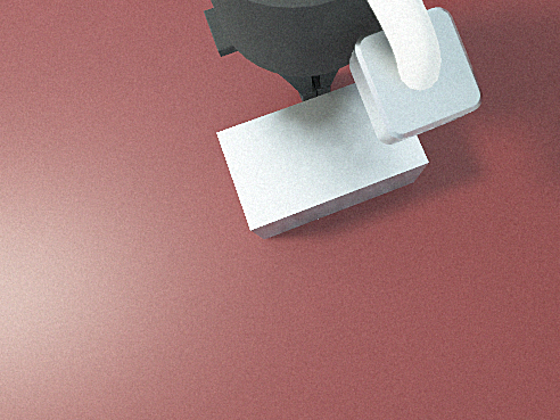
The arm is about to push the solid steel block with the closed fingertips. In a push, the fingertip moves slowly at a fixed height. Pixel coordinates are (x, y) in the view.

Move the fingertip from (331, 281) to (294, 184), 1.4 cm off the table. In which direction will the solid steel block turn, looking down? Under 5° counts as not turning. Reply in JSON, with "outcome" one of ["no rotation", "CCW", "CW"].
{"outcome": "CW"}

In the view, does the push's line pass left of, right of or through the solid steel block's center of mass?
Left of it

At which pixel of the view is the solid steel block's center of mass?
(323, 159)

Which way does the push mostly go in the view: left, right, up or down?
up
